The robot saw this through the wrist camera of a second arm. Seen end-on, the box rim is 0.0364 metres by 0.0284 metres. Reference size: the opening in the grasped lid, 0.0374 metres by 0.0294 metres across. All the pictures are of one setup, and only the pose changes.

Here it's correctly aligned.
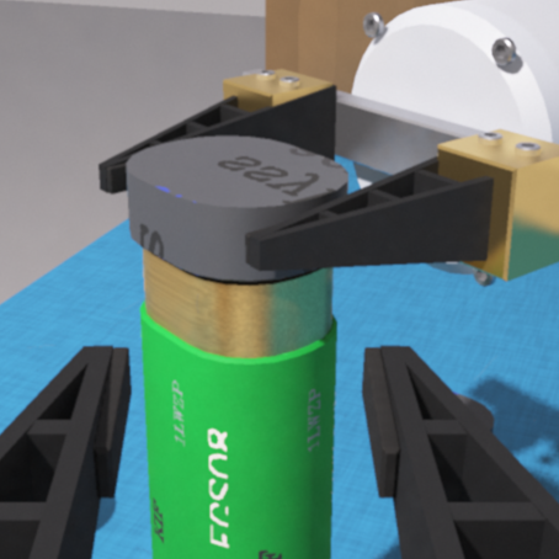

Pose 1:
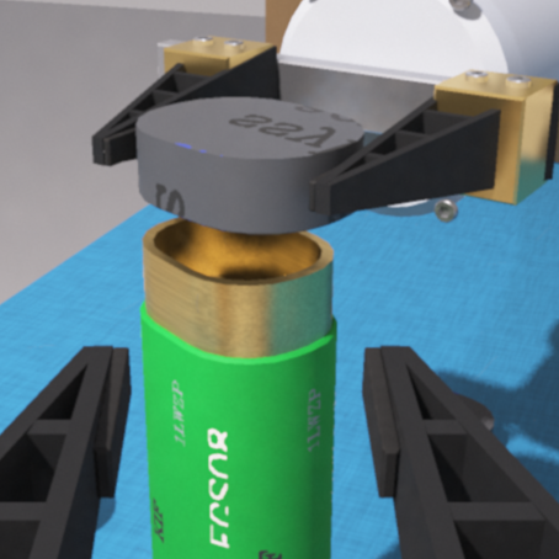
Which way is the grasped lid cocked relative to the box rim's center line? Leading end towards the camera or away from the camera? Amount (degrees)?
0 degrees

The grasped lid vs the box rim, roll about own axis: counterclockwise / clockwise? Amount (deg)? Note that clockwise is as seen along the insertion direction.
counterclockwise, 7 degrees

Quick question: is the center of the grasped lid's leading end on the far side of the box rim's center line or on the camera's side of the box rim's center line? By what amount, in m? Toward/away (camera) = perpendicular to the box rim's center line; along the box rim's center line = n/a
far side, 0.0022 m

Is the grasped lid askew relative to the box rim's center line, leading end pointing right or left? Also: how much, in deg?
0 degrees

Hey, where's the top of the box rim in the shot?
(236,244)

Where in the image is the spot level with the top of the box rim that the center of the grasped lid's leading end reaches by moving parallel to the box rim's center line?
(249,239)

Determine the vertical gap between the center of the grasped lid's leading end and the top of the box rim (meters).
0.0087 m

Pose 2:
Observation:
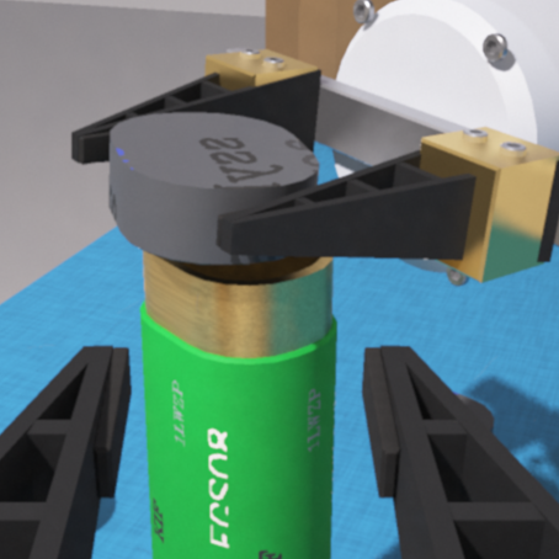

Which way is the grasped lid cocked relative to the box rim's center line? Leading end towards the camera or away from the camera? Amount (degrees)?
away, 1 degree

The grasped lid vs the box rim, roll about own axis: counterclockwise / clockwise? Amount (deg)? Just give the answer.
clockwise, 21 degrees

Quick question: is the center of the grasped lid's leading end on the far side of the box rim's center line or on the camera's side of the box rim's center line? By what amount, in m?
camera's side, 0.0036 m

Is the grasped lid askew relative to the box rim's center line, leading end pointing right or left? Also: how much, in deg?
left, 4 degrees

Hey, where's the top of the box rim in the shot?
(236,244)

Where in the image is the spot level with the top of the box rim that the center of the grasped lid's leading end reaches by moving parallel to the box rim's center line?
(208,252)

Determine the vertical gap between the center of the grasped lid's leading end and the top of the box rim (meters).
0.0067 m

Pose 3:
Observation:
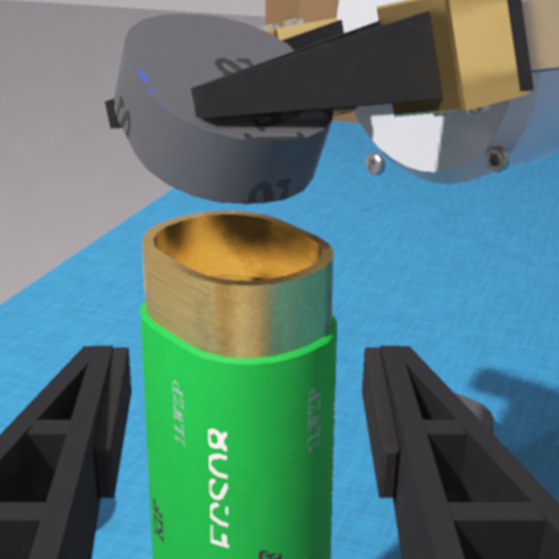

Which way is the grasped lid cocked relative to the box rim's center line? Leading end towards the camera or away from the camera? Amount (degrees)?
away, 16 degrees

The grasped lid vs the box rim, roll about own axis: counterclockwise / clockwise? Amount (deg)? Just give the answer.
clockwise, 14 degrees

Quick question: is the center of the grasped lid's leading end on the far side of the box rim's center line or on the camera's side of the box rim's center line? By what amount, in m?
far side, 0.0056 m

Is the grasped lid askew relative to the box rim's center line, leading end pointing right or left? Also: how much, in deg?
left, 13 degrees

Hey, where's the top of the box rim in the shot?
(236,244)

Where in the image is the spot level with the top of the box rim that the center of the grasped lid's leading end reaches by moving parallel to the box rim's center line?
(215,233)

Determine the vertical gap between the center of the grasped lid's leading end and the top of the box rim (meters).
0.0188 m

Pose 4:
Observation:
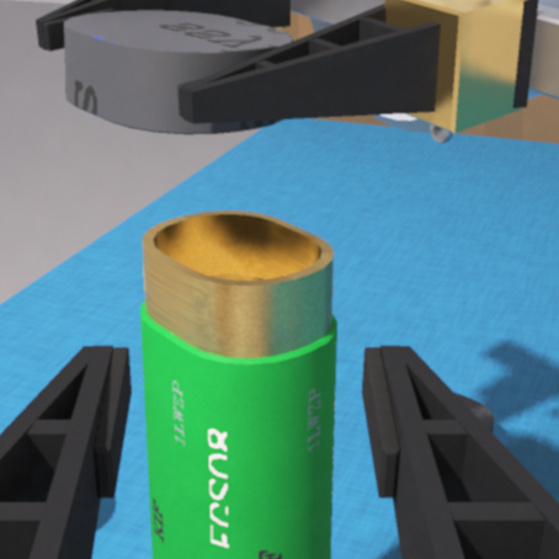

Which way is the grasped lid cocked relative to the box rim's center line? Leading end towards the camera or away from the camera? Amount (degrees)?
towards, 1 degree

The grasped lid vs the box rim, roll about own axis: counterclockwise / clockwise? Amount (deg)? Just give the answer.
0 degrees

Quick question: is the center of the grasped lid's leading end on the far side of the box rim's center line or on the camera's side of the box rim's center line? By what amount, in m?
far side, 0.0027 m

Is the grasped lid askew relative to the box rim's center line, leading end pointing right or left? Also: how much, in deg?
left, 3 degrees

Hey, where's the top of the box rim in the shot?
(236,244)

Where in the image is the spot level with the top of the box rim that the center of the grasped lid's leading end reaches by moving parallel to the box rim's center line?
(180,240)

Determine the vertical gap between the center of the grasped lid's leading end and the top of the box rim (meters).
0.0252 m

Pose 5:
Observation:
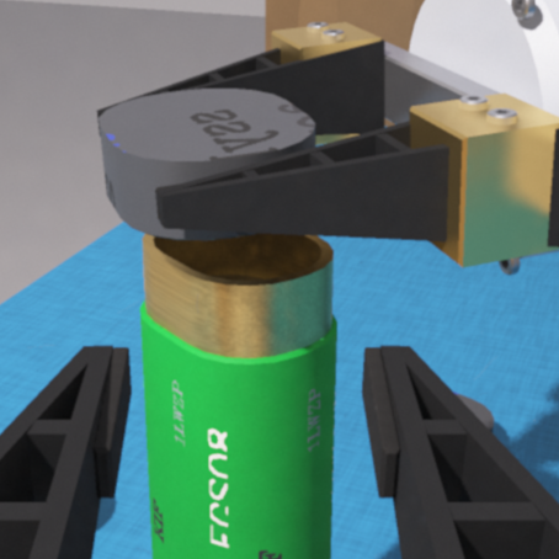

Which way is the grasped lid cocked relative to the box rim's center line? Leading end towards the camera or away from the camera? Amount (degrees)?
away, 1 degree

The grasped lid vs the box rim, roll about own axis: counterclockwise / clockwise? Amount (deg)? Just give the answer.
clockwise, 19 degrees

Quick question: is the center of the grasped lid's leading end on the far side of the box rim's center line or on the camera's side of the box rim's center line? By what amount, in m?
camera's side, 0.0062 m

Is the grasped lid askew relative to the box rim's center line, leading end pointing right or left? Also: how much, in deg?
right, 2 degrees

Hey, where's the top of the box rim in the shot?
(236,244)

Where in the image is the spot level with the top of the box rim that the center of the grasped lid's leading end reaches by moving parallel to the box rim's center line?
(210,258)

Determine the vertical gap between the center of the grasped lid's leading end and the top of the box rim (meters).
0.0119 m

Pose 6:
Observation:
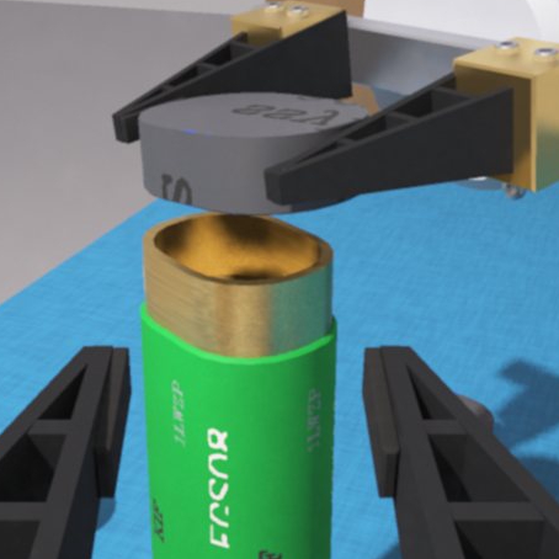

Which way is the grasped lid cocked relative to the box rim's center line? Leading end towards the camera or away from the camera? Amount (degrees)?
towards, 4 degrees

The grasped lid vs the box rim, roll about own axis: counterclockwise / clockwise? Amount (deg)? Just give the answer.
counterclockwise, 8 degrees

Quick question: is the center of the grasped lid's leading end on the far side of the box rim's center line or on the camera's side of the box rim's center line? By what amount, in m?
far side, 0.0010 m

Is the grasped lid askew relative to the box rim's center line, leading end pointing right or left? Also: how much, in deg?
right, 3 degrees

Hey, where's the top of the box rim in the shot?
(236,244)

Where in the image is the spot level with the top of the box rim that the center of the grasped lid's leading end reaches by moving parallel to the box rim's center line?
(255,242)

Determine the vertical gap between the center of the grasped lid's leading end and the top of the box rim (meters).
0.0110 m
